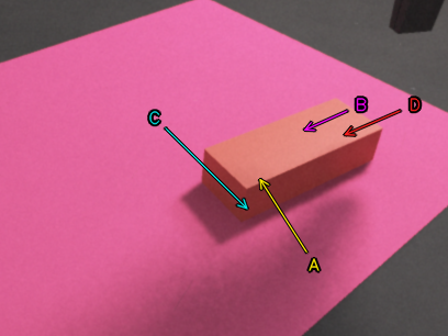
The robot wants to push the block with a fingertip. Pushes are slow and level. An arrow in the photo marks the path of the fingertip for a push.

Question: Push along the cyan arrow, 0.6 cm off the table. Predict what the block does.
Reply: It slides, and turns counterclockwise by about 35° (seen from above).
